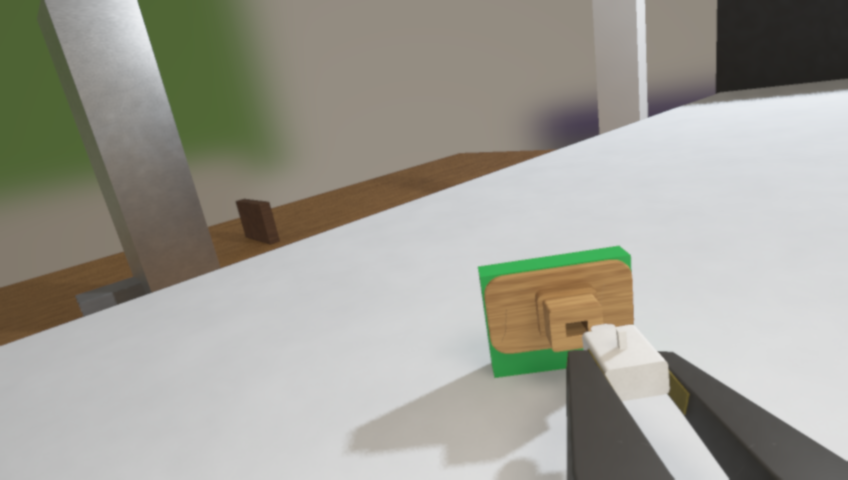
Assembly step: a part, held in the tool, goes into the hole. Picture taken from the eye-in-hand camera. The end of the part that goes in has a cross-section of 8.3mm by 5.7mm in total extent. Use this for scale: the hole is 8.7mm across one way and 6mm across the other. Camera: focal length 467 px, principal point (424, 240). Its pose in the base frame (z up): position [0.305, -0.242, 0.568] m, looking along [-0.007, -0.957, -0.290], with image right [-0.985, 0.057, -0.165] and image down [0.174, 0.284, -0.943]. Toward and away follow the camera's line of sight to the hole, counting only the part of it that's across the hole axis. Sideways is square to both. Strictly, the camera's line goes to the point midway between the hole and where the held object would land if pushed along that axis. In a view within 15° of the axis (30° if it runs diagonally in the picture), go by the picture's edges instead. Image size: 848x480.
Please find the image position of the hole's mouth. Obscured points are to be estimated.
(577, 328)
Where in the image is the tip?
(599, 328)
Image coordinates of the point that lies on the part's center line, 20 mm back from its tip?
(619, 357)
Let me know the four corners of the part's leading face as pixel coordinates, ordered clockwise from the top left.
(592, 326), (605, 324), (606, 331), (593, 333)
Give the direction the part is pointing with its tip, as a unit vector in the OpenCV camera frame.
[0.02, -0.30, 0.95]
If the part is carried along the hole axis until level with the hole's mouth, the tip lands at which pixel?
(594, 321)
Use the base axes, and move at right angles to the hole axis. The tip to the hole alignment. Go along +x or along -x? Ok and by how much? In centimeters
+x, 0.68 cm
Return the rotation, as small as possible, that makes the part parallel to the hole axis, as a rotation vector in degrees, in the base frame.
[0, 0, 0]
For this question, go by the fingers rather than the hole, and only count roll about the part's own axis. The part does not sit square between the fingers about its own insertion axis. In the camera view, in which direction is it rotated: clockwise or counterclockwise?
Counterclockwise
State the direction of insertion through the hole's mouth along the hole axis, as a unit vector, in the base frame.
[-0.08, -1.00, 0.00]
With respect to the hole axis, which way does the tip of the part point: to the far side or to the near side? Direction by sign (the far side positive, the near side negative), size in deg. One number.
0.0
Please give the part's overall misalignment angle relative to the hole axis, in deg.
0.0 degrees
